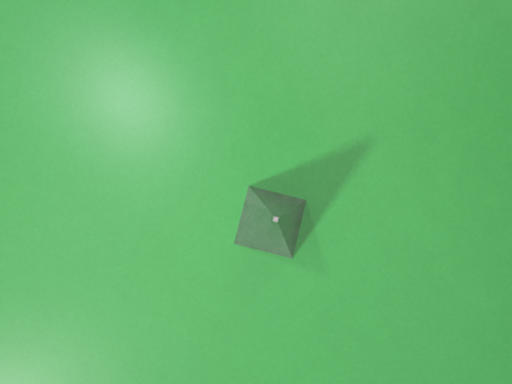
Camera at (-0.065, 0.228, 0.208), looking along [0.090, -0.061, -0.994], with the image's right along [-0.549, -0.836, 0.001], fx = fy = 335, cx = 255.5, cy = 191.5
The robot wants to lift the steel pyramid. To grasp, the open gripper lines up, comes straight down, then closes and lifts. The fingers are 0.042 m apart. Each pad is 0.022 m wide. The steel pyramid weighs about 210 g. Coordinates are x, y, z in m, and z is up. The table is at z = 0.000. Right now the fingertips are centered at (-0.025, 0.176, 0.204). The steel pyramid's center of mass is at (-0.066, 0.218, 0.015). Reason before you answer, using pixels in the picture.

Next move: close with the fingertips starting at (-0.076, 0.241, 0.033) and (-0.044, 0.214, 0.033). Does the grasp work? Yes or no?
Open fingertips: (245, 261) and (256, 181)
Their height above the table: 0.033 m
Way in: clear.
The fingers overlap it by 0.022 m from their tips.
Width at the pads: 0.016 m
Once gripped, the pads press on it about 20° from head-on.
Weight: about 210 g
Center of mass: (271, 221), 0.004 m horizontally from the middle of where it's gripped
The pads can hold that.
Answer: Yes
